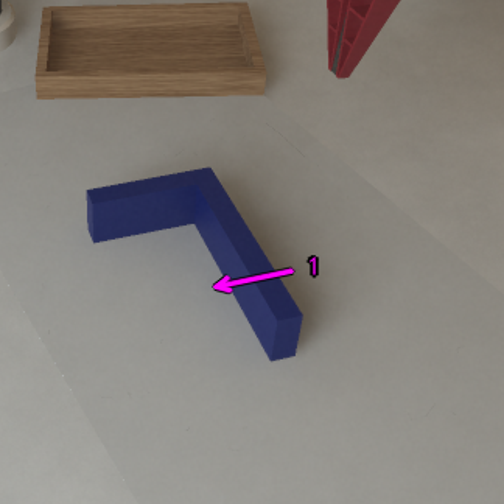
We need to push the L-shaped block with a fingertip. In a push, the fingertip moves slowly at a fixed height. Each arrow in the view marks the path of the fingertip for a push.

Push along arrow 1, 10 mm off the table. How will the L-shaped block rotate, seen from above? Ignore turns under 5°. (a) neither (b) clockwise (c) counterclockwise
b
